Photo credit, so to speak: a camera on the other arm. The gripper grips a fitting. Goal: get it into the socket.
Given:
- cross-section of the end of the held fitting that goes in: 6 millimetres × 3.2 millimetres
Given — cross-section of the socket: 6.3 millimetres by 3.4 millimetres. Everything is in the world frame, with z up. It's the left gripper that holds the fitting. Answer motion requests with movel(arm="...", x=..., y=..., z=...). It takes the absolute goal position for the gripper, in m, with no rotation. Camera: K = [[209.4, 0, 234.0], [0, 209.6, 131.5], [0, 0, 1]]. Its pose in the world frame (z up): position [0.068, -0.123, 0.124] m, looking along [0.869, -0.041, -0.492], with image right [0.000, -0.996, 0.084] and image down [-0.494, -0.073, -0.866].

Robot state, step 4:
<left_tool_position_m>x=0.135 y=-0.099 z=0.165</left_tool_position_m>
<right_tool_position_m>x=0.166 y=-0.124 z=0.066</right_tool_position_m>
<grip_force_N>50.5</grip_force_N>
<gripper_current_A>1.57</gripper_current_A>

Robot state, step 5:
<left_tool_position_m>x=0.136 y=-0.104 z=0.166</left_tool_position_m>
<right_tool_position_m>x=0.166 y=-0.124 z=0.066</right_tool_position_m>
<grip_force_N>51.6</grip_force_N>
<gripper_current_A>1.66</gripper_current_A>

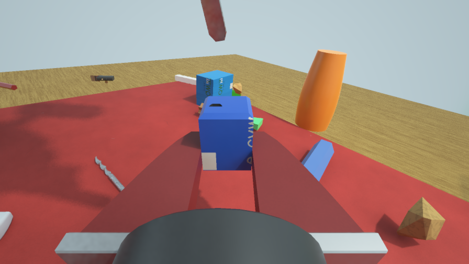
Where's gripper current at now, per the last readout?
1.66 A
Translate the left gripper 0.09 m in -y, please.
movel(arm="left", x=0.136, y=-0.194, z=0.166)
